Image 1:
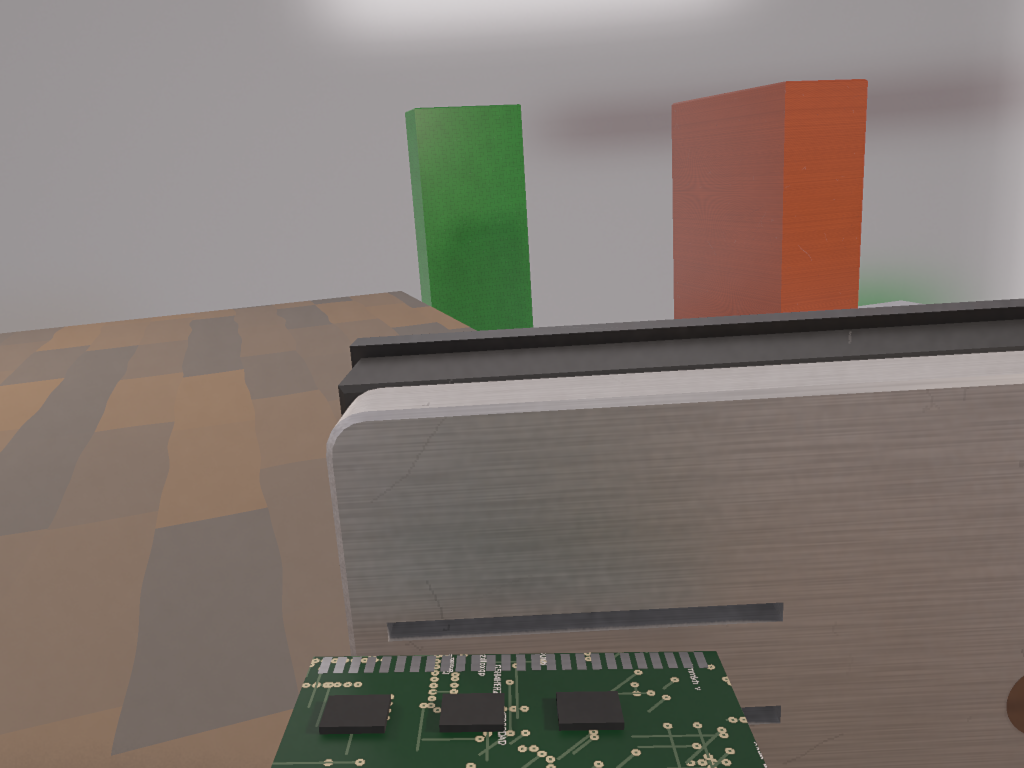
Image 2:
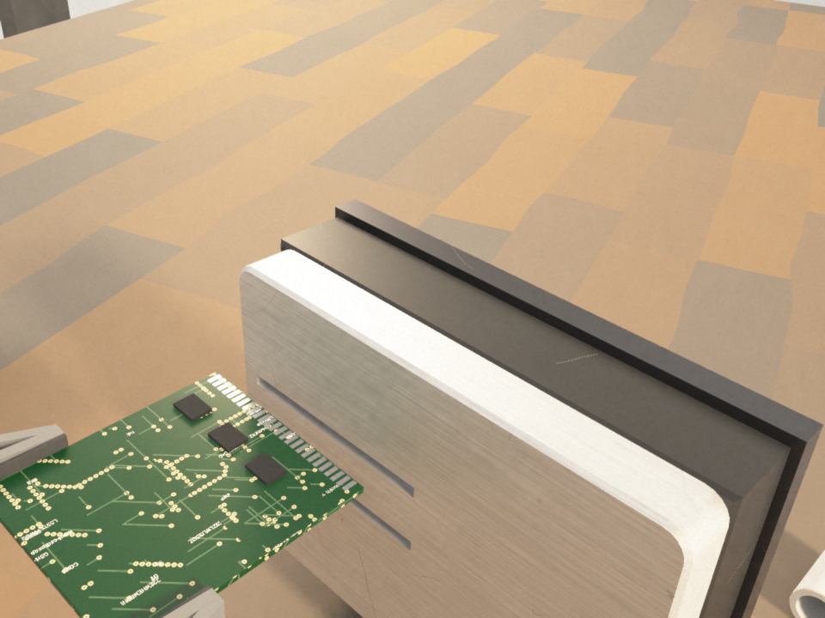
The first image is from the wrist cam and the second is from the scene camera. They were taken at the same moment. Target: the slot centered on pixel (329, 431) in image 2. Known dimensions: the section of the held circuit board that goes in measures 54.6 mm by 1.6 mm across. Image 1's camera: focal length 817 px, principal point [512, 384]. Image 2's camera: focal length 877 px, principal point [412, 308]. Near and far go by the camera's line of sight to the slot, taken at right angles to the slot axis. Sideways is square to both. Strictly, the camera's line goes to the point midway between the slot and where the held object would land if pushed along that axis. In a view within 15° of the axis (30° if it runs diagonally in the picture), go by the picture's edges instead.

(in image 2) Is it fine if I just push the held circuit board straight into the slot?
Not yet. Turn the held circuit board 3° anticlockwise, as seen from its back end. Move the held circuit board 6.0 mm toward the bottom of the picture and 8.0 mm toward the viewer. Then guide it straight in.
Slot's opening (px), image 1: [584, 622]
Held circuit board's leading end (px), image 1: [515, 658]
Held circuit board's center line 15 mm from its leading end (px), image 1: [517, 732]
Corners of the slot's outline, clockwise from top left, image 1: [386, 622], [783, 602], [783, 621], [388, 641]
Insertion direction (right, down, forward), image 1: [0.01, -0.25, 0.97]
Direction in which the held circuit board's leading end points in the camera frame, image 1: [-0.01, -0.26, 0.97]
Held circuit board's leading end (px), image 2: [285, 427]
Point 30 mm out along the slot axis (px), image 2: [224, 493]
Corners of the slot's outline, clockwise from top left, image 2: [256, 374], [414, 488], [413, 498], [257, 384]
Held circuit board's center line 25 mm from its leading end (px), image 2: [198, 478]
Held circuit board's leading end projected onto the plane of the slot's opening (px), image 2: [302, 418]
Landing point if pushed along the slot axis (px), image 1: [515, 636]

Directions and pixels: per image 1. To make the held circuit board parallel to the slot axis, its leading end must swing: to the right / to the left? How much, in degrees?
1° right

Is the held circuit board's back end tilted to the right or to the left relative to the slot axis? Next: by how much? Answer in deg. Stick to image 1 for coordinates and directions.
1° right

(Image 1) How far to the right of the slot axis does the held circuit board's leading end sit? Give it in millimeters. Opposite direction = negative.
-9.9

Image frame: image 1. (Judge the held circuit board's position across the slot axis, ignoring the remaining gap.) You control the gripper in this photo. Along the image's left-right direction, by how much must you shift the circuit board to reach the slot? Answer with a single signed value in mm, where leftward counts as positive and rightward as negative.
-9.9 mm
